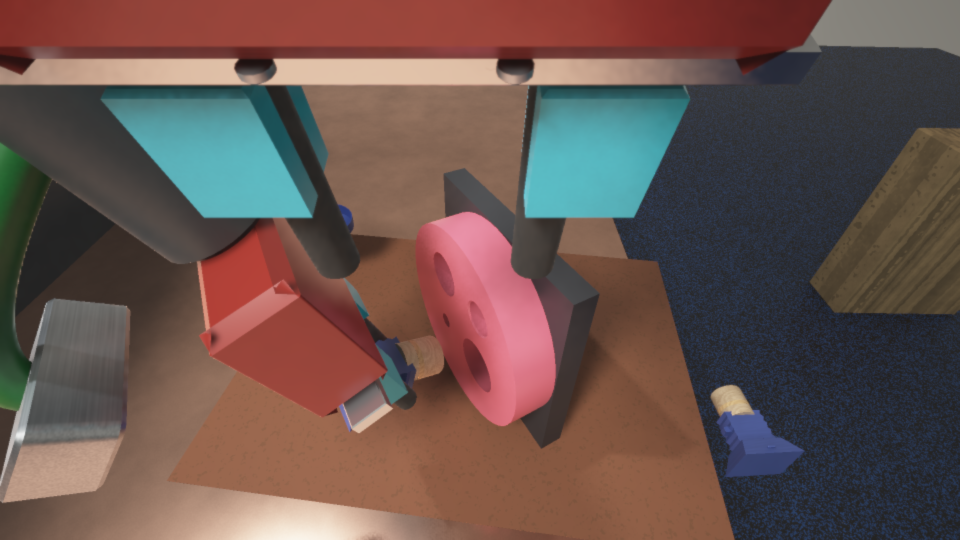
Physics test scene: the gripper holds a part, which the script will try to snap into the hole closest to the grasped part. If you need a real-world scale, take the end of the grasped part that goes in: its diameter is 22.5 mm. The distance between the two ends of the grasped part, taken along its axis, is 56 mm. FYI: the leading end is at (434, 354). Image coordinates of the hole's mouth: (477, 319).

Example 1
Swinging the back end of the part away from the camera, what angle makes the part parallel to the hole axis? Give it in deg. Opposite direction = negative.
14
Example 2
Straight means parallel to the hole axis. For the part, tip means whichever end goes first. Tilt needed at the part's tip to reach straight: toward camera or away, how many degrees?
Toward, 14°
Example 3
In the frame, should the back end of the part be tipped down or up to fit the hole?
down
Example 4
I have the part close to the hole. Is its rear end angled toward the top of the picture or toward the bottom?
Top
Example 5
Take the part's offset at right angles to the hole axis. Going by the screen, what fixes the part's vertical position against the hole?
Bring it higher
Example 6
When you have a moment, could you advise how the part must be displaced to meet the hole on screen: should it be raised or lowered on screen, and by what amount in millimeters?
Raised, 9.0 mm
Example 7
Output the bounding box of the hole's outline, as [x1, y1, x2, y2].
[468, 302, 486, 337]
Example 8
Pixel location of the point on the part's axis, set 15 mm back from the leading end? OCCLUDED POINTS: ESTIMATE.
(411, 360)
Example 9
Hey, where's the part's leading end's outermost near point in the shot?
(442, 351)
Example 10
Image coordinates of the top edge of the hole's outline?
(470, 302)
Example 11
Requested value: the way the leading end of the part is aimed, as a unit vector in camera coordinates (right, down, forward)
[0.81, -0.12, 0.57]
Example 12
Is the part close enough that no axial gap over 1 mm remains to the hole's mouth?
no
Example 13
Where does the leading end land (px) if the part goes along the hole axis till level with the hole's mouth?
(483, 333)
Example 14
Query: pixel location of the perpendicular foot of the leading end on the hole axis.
(428, 339)
